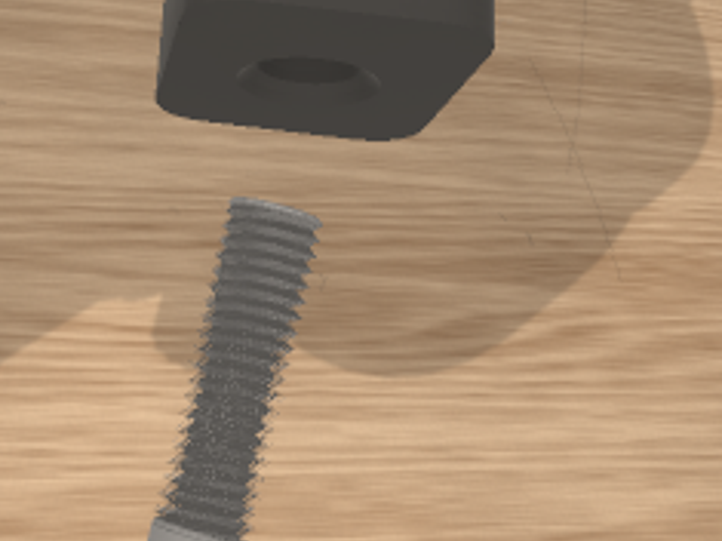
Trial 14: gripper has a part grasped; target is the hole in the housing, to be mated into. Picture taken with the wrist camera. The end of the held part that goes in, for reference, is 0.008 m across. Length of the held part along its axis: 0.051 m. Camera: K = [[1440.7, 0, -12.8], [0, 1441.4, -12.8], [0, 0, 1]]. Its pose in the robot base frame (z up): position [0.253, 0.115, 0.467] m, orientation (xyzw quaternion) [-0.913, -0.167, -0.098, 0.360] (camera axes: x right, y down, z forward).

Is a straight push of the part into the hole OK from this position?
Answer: Not yet. Tilt the part's rear end 10 degrees right and 7 degrees toward the camera, pivoting on its tip. Shift the part 2.1 mm right and 1.9 mm away from the camera. Then guide it straight in.
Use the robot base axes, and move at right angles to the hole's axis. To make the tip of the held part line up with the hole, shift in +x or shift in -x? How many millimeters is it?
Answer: 2.6 mm +x
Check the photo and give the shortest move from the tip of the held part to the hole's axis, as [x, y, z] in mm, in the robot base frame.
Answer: [2.6, 0.8, -0.7]
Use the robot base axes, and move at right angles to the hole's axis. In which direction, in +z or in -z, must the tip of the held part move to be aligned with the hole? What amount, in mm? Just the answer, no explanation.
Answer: 0.7 mm -z
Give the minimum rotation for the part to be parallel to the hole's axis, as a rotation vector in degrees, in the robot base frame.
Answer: [-10, -4, 6]
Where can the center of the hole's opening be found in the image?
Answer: [307, 83]
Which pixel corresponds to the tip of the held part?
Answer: [276, 209]
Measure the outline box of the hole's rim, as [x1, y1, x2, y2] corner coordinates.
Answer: [254, 64, 360, 100]
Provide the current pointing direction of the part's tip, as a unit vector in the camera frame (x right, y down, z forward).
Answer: [0.27, -0.93, 0.24]
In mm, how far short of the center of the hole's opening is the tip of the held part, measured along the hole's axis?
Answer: 11.9 mm
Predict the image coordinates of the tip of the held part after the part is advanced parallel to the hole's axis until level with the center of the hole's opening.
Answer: [283, 74]
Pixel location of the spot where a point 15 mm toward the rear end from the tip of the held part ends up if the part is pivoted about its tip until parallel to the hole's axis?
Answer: [266, 396]
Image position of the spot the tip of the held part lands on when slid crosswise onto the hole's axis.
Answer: [301, 217]
